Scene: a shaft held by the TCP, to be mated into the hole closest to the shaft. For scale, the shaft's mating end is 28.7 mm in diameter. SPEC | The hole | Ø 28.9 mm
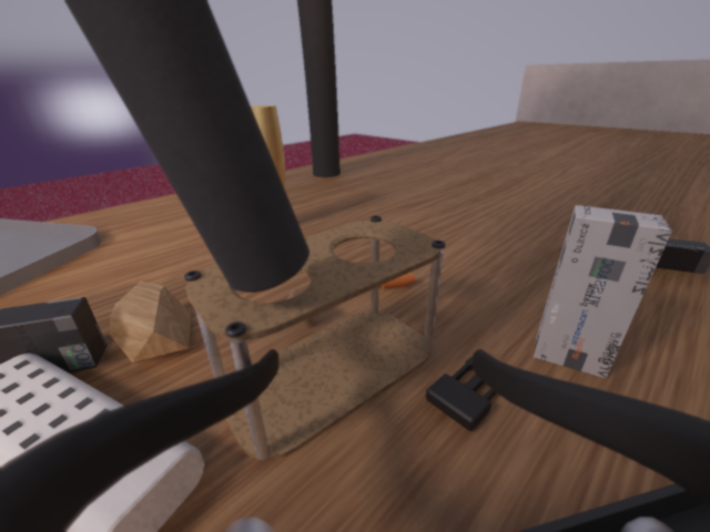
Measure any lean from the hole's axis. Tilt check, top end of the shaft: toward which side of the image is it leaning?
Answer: Left
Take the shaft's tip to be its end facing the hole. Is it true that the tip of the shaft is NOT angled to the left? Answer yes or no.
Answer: yes
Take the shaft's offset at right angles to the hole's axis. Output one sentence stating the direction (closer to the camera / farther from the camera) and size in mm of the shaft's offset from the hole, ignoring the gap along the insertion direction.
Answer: The shaft is 14.4 mm closer to the camera.
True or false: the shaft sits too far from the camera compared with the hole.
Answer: False
